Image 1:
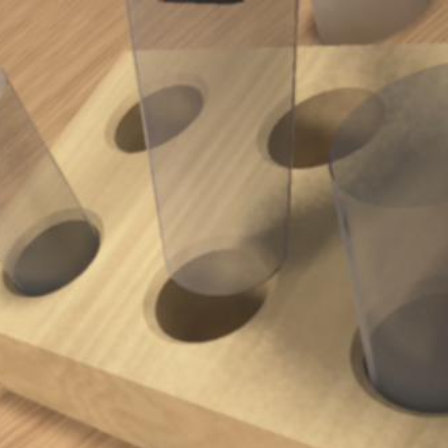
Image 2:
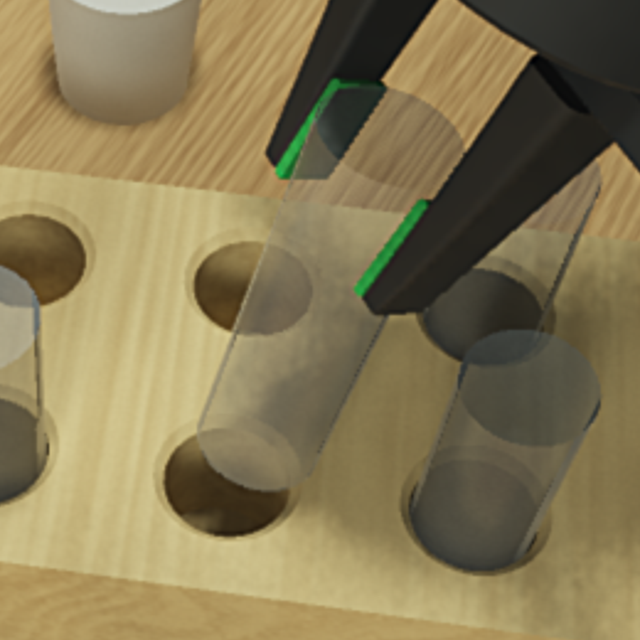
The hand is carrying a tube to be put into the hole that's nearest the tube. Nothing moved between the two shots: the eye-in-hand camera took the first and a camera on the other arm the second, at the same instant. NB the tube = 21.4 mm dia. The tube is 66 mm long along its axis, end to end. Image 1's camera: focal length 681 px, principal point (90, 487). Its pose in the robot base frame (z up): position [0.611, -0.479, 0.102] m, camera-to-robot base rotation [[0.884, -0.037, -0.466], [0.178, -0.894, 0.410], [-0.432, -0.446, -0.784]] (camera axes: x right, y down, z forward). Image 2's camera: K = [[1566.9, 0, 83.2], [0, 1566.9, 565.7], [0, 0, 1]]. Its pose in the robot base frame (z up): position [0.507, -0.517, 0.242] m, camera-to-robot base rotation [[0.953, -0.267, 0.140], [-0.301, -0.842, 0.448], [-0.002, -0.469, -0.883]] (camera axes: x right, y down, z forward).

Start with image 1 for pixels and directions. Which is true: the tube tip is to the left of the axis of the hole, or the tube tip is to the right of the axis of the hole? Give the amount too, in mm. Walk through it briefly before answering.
Bottom at (225, 255), hole at (207, 288)
Gap along the axis ≈ 6.0 mm
Pushed straight in, it lands at (234, 278)
Its miss has a component of 28.4 px to the right
Scale that way ≈ 5.67 px/mm
Offset = 28.4 / 5.67 = 5.0 mm
Answer: 5.0 mm right
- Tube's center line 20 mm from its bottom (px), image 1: (219, 150)
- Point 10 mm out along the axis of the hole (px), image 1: (190, 249)
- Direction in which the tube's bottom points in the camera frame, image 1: [0.21, 0.50, 0.84]
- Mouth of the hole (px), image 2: (227, 476)
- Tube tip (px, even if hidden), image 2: (255, 445)
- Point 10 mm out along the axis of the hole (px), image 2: (232, 445)
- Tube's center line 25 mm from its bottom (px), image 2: (299, 344)
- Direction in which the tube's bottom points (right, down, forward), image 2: [-0.19, 0.58, 0.80]
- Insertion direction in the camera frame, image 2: [0.00, 0.47, 0.88]
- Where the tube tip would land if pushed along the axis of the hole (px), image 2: (252, 463)
